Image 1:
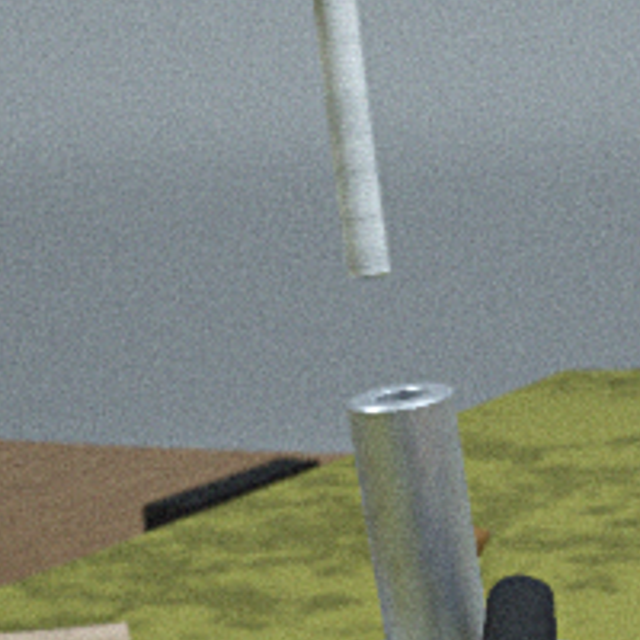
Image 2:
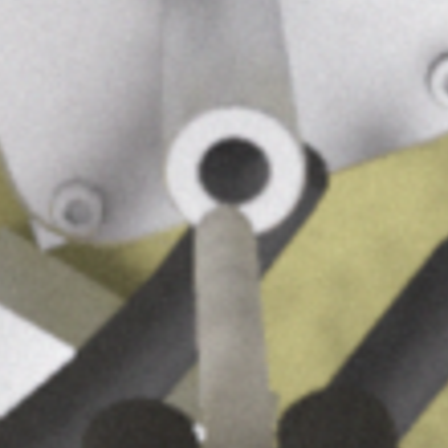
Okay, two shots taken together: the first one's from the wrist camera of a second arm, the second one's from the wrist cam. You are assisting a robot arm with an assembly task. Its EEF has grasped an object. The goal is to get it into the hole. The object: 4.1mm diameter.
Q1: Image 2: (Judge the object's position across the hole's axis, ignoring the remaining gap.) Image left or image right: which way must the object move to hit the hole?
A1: Image right
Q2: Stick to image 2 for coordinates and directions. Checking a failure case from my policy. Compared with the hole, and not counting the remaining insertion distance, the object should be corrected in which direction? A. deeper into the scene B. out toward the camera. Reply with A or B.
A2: A
